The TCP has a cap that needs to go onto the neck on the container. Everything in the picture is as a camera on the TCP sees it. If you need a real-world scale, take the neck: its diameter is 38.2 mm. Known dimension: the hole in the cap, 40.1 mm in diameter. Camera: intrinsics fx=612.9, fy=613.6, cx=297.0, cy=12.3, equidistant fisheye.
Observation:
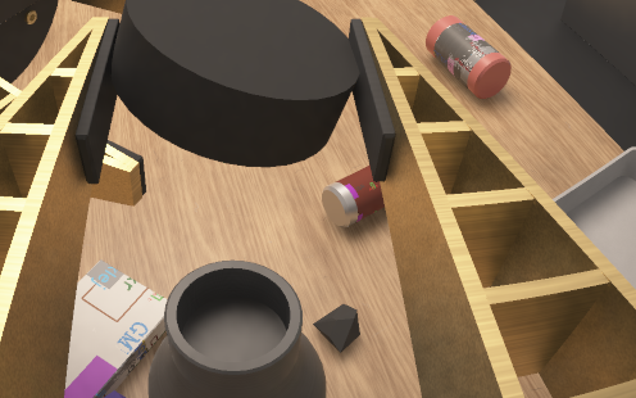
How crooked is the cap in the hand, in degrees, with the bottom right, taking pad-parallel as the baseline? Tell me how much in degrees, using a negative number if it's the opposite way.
-17.0
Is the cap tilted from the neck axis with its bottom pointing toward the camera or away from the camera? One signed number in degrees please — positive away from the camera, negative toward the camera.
-4.4
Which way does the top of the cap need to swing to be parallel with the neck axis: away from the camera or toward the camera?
Toward
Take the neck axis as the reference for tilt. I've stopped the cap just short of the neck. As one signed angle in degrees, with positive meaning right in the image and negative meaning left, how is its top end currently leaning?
17.1°
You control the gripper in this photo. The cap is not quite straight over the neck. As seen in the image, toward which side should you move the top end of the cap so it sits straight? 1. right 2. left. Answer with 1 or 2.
2
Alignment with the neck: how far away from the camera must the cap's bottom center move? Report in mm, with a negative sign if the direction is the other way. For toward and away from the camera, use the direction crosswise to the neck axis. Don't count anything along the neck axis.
0
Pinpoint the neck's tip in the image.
(233, 312)
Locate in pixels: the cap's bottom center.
(224, 89)
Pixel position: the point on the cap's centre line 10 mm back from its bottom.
(239, 44)
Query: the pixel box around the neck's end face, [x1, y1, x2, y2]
[166, 260, 300, 371]
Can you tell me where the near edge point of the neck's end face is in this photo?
(236, 371)
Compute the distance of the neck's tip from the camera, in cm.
17.4 cm
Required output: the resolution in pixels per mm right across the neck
3.7
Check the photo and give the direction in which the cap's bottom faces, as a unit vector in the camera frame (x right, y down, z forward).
[-0.34, 0.86, 0.39]
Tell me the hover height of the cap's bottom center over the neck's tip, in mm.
78
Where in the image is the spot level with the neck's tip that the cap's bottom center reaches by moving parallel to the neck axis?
(231, 311)
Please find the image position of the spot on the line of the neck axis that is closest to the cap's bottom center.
(226, 90)
